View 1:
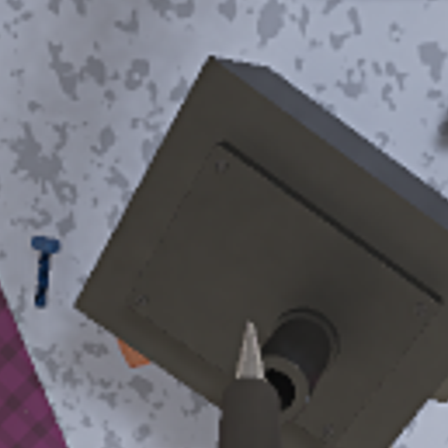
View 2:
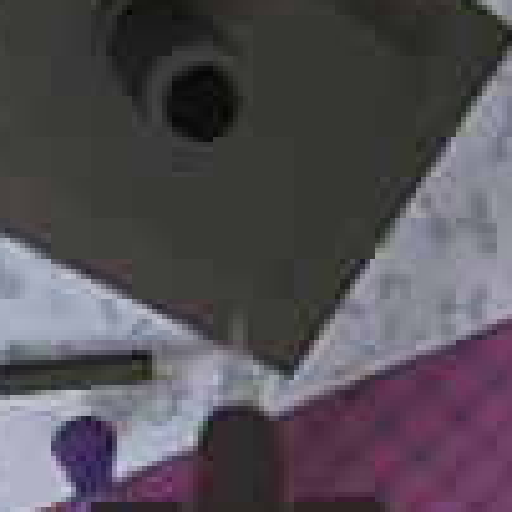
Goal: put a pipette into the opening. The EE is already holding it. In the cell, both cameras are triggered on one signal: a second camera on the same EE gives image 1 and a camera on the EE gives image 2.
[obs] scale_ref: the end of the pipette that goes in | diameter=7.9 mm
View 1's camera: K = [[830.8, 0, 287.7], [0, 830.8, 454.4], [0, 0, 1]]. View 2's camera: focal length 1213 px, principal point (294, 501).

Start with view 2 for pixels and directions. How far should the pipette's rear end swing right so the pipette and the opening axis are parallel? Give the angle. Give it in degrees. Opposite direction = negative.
13
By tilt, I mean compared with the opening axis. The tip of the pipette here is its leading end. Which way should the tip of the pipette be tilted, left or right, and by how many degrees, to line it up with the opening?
Left, 13 degrees
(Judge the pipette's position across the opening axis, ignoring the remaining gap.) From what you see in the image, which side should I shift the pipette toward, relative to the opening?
The right
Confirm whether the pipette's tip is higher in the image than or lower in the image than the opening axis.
lower
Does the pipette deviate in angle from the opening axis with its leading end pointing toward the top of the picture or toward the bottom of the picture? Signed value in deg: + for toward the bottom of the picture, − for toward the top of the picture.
5
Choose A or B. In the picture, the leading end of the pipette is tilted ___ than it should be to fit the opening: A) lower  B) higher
A
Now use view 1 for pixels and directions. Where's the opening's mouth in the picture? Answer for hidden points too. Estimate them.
(272, 391)
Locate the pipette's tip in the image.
(250, 324)
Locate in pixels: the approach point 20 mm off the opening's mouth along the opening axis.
(258, 413)
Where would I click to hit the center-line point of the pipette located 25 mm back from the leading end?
(250, 359)
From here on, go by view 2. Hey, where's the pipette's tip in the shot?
(239, 322)
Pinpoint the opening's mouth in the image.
(202, 104)
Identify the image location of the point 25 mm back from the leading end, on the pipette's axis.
(239, 375)
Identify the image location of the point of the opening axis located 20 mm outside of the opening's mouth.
(226, 133)
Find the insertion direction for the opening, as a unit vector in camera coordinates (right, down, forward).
[-0.26, -0.52, 0.81]
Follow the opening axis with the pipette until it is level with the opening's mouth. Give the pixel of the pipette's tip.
(200, 254)
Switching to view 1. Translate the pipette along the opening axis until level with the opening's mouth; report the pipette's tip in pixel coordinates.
(276, 296)
